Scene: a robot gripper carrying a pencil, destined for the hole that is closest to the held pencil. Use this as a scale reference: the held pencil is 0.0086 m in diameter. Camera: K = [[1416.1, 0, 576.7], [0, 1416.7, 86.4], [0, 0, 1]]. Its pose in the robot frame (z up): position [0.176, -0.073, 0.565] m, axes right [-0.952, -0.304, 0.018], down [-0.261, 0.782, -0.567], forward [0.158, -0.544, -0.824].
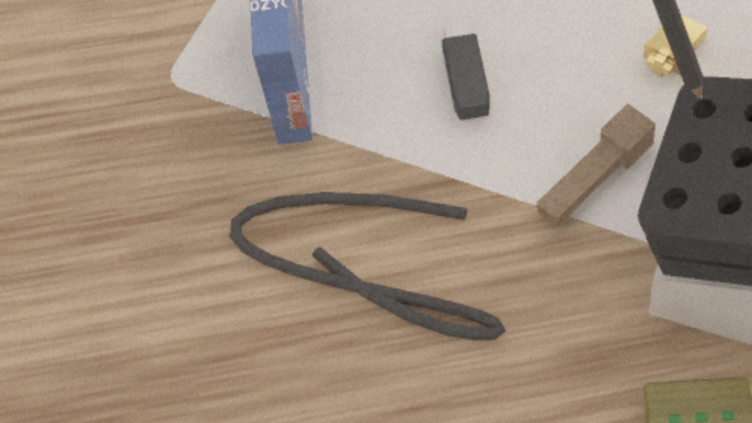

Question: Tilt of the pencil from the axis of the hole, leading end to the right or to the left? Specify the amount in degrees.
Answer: 0.0°

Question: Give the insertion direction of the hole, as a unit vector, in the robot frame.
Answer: [-0.33, 0.00, -0.95]

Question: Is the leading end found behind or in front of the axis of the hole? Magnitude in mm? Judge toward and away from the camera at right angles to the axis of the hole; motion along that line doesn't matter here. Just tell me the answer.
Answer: 0.0 mm

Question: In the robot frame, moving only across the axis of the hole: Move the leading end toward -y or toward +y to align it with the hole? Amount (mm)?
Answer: +y, 0.1 mm

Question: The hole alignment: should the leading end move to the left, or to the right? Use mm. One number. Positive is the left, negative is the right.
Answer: 0.2

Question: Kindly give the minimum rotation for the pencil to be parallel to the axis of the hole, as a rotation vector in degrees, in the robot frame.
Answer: [0, 0, 0]
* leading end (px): [700, 97]
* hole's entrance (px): [703, 108]
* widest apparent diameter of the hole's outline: 25 px
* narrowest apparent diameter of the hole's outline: 19 px
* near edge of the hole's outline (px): [707, 117]
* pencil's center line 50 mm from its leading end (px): [670, 18]
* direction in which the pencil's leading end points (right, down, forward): [0.29, 0.62, 0.73]
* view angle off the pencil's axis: 41.0°
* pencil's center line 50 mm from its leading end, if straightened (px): [670, 18]
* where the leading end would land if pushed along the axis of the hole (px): [704, 108]
